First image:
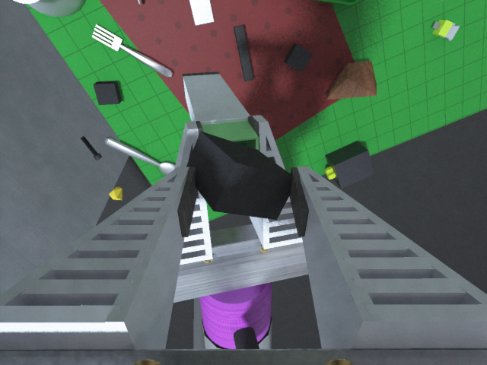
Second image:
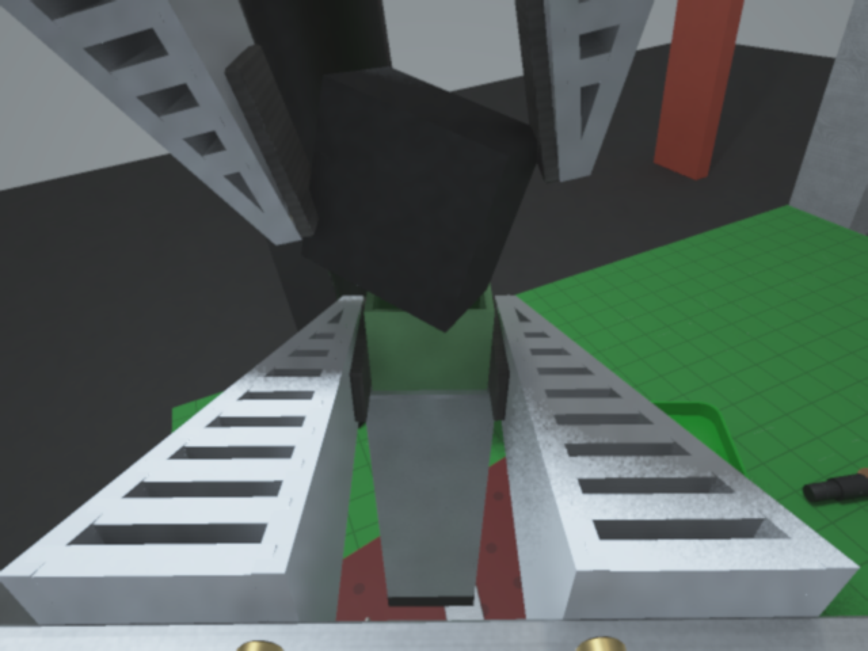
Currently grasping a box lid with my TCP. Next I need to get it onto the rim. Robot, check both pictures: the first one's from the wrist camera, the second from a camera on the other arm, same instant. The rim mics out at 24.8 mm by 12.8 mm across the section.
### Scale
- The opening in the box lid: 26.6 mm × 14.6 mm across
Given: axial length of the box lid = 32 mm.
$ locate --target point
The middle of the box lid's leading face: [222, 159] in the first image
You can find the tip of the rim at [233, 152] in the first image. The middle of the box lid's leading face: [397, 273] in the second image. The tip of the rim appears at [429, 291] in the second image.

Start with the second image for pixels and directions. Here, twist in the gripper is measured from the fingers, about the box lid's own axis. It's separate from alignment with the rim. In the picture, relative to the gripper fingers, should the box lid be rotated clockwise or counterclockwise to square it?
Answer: It should be rotated counterclockwise.

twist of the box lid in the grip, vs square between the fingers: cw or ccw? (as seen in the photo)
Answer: cw

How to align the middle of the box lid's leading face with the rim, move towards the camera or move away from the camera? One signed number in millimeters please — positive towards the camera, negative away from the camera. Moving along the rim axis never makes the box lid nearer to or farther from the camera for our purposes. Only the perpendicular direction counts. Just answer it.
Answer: -0.3

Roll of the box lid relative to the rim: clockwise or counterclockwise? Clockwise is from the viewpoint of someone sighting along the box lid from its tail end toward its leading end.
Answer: clockwise

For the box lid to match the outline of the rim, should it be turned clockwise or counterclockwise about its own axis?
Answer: counterclockwise

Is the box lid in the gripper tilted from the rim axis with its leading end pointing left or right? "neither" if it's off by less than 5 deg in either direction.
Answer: left

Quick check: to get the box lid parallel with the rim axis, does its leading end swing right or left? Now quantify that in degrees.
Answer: right, 15 deg

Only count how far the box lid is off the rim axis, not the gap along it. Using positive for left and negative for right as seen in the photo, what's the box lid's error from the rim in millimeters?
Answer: +6.2 mm

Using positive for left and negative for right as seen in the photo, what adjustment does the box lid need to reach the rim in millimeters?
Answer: -6.2 mm

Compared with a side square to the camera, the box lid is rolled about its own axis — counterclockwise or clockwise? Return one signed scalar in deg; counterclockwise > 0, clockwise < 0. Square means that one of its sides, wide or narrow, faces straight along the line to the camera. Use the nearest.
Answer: -23
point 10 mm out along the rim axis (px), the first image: [237, 162]
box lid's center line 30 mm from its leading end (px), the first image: [255, 191]
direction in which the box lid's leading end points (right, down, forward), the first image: [-0.48, -0.46, 0.75]
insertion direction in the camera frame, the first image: [-0.24, -0.53, 0.81]
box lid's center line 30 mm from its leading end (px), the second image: [437, 118]
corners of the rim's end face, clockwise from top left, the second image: [369, 274], [488, 273], [494, 311], [364, 312]
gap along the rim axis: 4.7 mm
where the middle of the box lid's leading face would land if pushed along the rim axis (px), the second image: [398, 293]
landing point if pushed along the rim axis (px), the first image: [220, 155]

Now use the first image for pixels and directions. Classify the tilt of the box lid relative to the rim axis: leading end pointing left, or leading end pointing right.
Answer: left

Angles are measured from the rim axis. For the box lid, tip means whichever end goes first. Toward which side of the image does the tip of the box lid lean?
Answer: Left
